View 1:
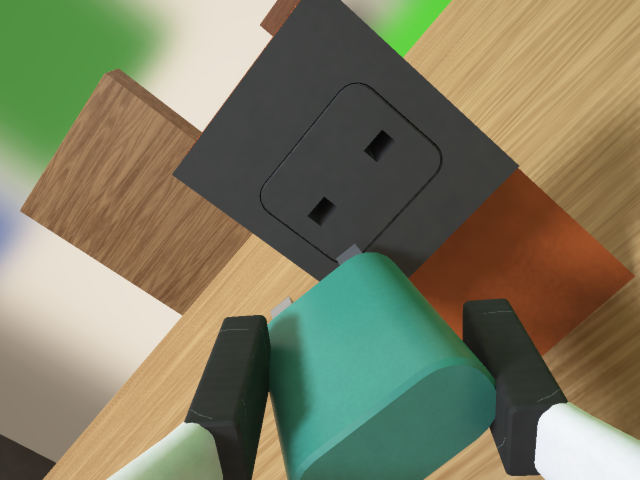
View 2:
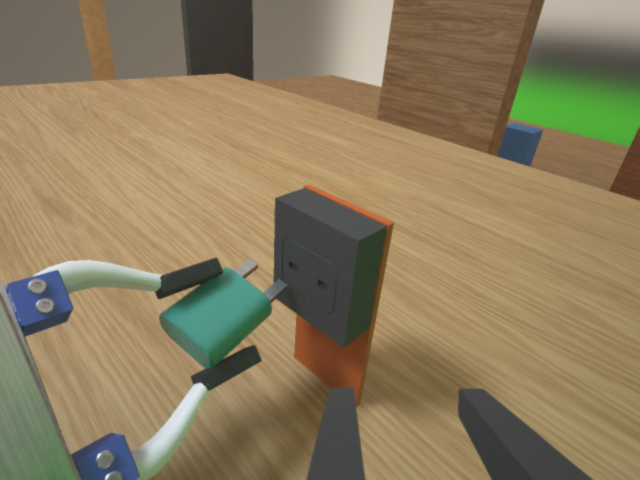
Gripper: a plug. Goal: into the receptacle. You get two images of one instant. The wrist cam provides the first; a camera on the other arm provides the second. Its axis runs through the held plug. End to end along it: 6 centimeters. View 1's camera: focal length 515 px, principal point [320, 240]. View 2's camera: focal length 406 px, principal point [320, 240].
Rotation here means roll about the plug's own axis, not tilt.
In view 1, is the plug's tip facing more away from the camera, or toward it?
away
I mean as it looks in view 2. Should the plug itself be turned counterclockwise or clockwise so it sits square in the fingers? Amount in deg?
31 deg clockwise
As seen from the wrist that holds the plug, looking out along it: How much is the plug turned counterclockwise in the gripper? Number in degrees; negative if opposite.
31
